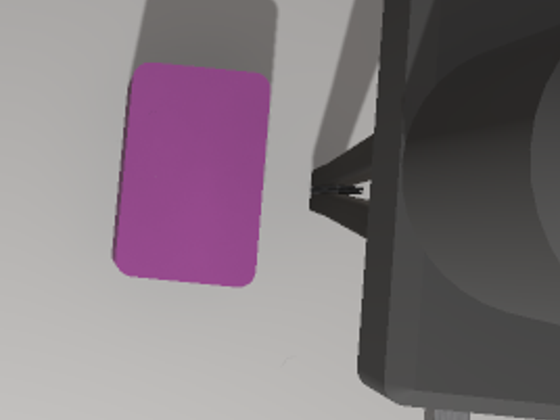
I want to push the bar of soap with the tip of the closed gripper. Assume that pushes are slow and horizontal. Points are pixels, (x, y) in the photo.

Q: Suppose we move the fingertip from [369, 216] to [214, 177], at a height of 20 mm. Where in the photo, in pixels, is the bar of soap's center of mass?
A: [188, 175]

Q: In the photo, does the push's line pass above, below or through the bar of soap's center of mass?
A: Through it

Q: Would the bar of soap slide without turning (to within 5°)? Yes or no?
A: Yes
